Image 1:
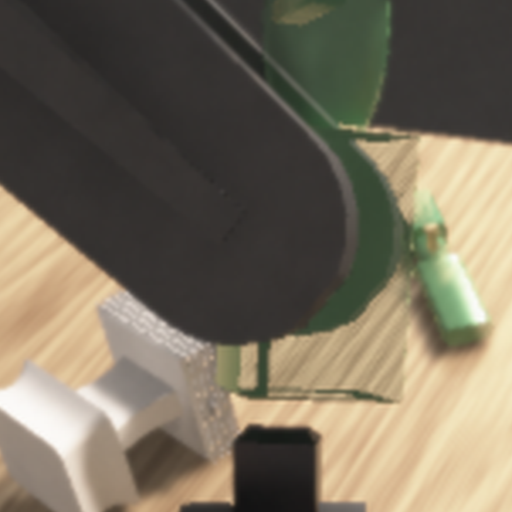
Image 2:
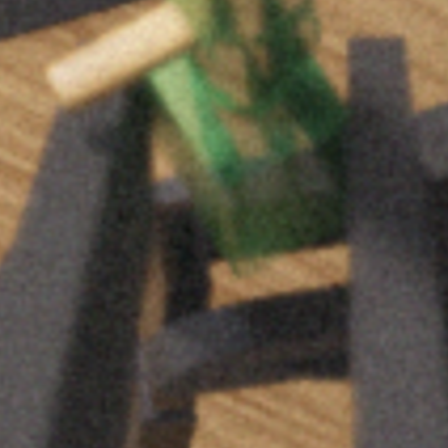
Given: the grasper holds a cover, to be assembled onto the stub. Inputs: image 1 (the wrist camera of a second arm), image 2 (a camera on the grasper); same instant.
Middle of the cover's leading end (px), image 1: (307,394)
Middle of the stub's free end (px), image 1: (277,427)
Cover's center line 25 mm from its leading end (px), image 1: (324,76)
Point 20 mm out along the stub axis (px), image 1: (277,189)
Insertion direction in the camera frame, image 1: [-0.02, 0.96, 0.29]
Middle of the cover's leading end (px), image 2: (252,178)
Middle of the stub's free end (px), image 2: (184,241)
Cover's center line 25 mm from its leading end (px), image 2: (233,45)
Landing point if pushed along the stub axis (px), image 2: (248,195)
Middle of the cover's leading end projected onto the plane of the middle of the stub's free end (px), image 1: (307,444)
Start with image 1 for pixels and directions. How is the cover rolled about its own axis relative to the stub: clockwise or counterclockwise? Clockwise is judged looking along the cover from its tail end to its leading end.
Counterclockwise
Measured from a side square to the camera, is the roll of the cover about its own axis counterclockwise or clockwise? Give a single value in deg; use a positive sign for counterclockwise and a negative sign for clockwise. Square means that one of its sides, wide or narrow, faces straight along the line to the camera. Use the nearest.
16
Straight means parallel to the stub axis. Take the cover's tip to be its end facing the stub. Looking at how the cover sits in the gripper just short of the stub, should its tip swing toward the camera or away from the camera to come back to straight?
Its tip should swing 7° away from the camera.
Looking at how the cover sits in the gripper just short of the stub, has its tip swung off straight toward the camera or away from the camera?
Its tip has swung 7° toward the camera.
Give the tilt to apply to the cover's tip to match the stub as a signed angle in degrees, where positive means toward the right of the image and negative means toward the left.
+3°
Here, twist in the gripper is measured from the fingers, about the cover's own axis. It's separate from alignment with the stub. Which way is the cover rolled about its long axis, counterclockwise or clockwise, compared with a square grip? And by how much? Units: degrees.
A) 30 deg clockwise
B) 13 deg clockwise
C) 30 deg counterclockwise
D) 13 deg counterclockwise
C
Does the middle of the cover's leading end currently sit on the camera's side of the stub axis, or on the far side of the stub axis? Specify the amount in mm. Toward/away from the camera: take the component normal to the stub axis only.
Camera's side, 5.8 mm
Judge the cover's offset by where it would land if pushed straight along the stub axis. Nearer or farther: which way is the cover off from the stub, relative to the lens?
Nearer
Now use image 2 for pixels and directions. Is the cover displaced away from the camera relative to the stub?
Yes
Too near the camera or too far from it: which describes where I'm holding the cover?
Too far from it.
